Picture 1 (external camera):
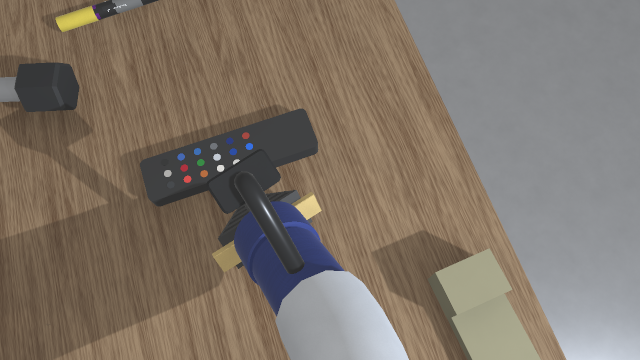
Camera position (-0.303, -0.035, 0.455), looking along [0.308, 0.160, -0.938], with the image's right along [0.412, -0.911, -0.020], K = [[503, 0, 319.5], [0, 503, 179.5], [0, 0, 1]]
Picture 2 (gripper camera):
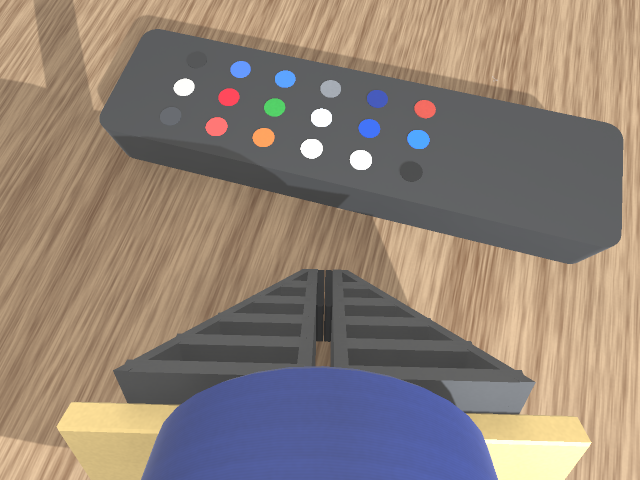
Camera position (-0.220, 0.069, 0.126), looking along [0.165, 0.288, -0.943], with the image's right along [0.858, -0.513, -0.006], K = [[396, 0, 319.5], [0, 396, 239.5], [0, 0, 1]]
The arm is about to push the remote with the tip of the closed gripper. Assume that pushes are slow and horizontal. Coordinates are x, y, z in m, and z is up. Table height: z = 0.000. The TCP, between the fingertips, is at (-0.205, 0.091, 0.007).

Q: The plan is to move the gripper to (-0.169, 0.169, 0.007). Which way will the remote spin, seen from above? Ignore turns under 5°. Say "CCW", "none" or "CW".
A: CW
